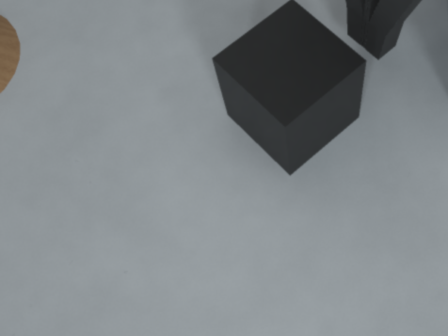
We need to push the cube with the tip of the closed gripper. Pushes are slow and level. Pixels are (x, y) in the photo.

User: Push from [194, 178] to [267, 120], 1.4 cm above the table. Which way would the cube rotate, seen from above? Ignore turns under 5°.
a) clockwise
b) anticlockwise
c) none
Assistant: c

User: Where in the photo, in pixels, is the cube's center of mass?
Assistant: [291, 90]

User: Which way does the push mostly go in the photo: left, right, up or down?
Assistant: right
